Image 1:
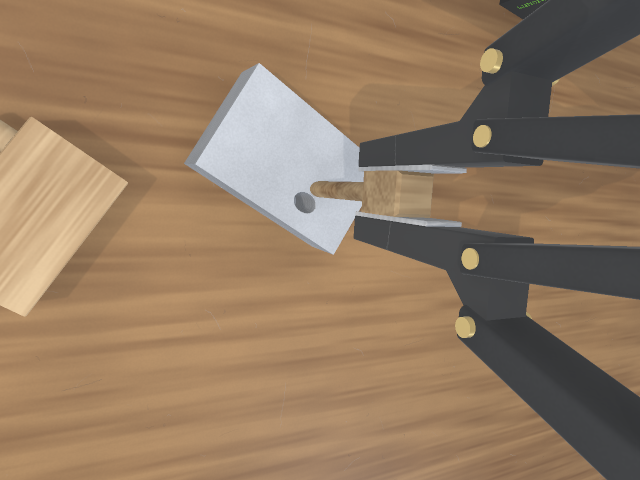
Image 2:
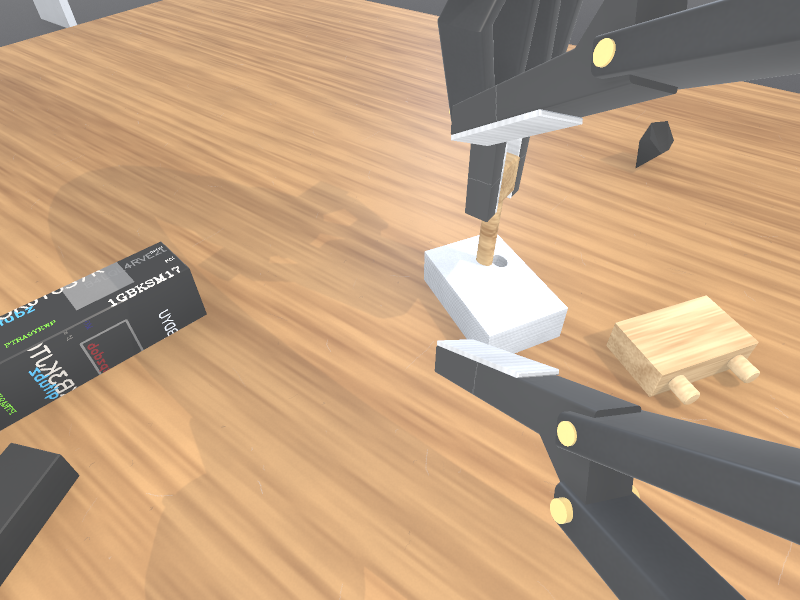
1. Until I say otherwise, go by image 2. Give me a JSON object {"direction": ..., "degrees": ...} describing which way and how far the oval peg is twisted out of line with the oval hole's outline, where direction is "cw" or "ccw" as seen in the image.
{"direction": "ccw", "degrees": 30}
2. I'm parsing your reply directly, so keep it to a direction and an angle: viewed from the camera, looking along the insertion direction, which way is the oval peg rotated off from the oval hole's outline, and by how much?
counterclockwise 30°
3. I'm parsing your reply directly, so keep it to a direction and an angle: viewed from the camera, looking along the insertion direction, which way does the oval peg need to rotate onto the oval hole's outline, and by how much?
clockwise 30°
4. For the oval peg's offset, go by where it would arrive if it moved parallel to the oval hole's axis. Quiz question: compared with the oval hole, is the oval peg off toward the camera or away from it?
Toward it
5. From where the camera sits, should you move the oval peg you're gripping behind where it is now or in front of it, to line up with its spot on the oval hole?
Behind
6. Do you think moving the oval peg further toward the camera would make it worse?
Yes
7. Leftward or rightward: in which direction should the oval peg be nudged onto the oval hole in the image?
Rightward
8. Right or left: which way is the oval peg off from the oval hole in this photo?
It's off to the left.
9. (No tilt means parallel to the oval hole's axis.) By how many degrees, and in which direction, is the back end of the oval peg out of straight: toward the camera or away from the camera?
3°, toward the camera
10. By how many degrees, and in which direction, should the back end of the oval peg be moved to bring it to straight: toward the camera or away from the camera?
3°, away from the camera
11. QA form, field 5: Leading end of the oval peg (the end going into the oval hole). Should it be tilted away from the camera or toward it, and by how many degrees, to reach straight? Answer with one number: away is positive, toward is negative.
-3°
